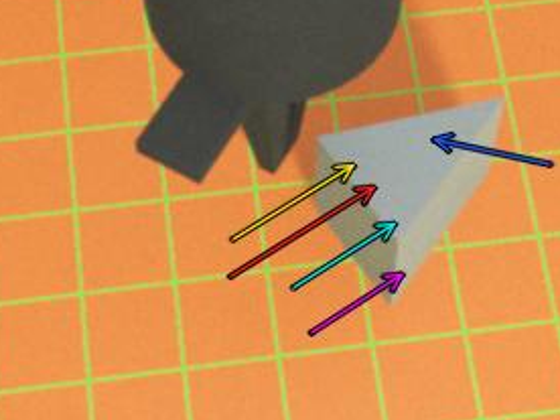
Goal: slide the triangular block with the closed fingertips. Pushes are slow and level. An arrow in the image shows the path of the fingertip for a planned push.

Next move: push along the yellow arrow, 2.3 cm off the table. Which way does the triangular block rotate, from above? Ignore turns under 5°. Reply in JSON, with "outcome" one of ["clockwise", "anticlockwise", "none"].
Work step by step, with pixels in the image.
The push goes from [232, 239] to [352, 165].
In the image, it goes mostly right.
The center of mass is at [402, 194].
The push's line passes above the center of mass.
Pushing right, above the center of mass, turns it clockwise.
Answer: {"outcome": "clockwise"}
